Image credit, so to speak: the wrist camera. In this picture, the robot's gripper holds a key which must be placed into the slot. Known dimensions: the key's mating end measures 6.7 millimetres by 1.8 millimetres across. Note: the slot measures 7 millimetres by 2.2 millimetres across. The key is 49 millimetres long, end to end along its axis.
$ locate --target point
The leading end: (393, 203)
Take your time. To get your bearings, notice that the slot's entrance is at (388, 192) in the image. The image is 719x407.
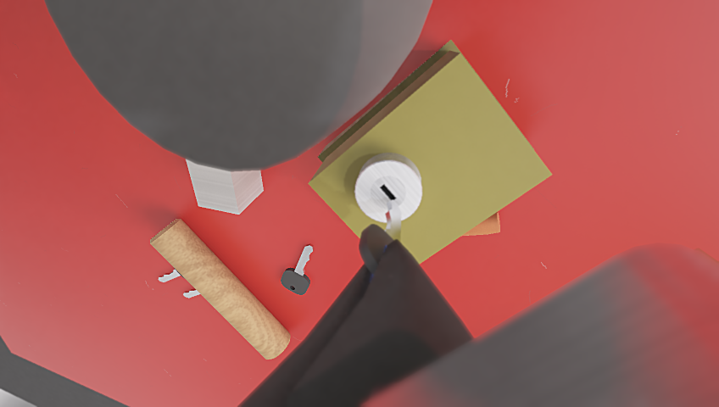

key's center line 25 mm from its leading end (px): (390, 236)
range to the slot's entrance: 14.2 cm
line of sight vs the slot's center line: 21 degrees
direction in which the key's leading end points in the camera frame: [0.11, -0.39, 0.91]
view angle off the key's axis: 23 degrees
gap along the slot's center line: 1.1 mm
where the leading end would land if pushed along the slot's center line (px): (393, 202)
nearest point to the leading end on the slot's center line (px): (387, 193)
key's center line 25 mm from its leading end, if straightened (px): (390, 235)
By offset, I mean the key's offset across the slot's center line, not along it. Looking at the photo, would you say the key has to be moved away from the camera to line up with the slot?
No
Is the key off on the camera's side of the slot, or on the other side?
the other side
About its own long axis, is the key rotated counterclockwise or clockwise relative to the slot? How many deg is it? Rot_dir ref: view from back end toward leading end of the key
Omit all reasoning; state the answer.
counterclockwise, 1 degree
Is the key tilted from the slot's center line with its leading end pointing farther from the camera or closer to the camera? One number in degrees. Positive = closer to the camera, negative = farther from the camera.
1
